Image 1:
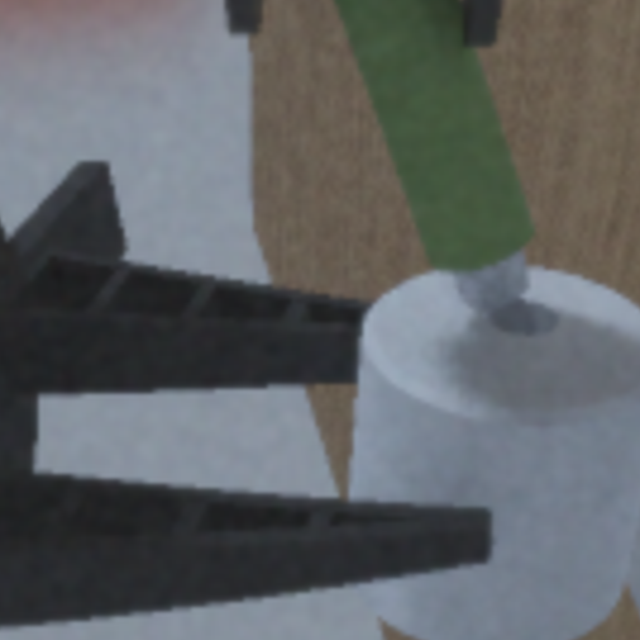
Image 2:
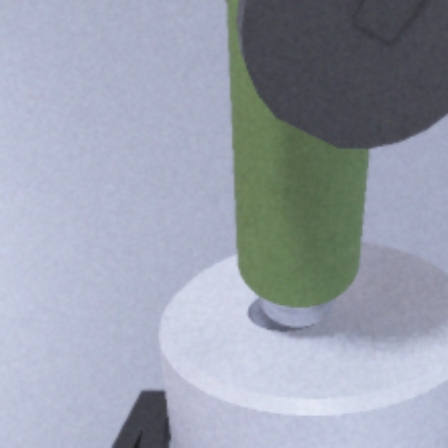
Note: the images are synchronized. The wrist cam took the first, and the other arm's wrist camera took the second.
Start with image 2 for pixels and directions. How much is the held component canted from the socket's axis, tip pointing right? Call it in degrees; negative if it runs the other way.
-2

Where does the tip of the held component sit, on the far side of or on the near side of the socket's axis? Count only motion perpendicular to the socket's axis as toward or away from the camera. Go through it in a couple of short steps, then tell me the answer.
Image 2: tip at [297, 296], socket at [286, 310]
Image 1: tip at [497, 291], socket at [522, 317]
Let g be the gap along the axis, d the offset away from image 2's camera, and s the offset to the right in image 2
s ≈ 1.2 mm
In image 2 it looks 1.4 mm out along the axis: 0.85 g + 0.52 d = 1.4
In image 1 it looks -3.1 mm across the axis (right is positive): 1.0 d + 0.01 s = -3.1
Solving: g = 3.6 mm, d = -3.1 mm
Answer: near side

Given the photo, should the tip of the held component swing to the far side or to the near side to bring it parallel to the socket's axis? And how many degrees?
22° to the near side

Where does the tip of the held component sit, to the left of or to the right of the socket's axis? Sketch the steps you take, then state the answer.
Tip at [297, 296], socket at [286, 310]
Gap along the axis ≈ 3.5 mm
Pushed straight in, it lands at [298, 325]
Its miss has a component of 11.8 px right
Scale that way ≈ 9.49 px/mm
Offset = 11.8 / 9.49 = 1.2 mm
Answer: right

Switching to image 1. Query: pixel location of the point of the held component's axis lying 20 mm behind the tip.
[443, 131]

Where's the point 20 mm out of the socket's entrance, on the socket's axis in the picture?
[541, 152]

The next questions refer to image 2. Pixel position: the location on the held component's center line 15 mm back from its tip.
[299, 198]

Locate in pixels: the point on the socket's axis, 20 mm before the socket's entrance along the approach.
[277, 136]

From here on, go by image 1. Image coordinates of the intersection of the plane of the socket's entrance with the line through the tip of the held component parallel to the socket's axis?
[493, 319]

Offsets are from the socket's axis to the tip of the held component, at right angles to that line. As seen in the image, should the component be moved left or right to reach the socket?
Right

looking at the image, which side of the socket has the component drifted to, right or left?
left
